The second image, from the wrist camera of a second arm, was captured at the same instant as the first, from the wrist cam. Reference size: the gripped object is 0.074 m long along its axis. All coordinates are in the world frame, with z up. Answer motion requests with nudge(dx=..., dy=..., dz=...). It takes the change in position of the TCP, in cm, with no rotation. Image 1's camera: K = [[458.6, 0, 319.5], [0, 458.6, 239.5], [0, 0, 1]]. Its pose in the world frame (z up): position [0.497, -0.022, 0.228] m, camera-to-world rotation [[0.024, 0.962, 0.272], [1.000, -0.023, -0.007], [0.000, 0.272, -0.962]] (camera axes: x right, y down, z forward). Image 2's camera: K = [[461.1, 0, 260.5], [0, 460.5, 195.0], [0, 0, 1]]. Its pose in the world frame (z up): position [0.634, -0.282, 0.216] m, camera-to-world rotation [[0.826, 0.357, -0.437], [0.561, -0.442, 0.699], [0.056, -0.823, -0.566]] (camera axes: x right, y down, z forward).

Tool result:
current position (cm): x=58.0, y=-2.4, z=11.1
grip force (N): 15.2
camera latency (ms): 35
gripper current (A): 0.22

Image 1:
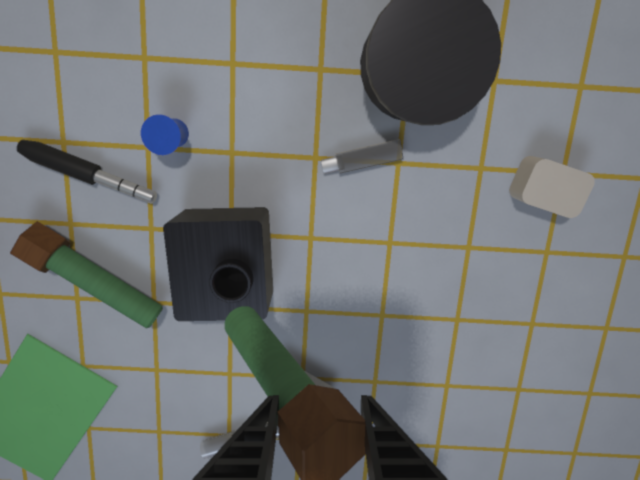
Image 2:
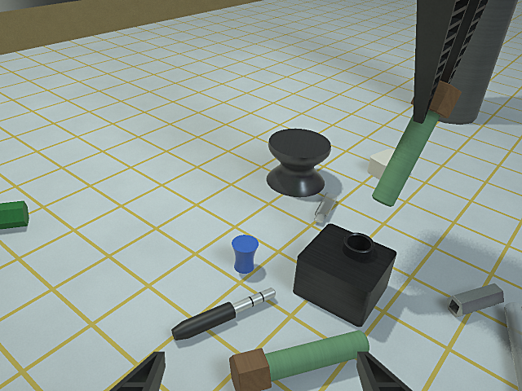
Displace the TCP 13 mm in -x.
nudge(dx=-1.3, dy=0.0, dz=0.0)
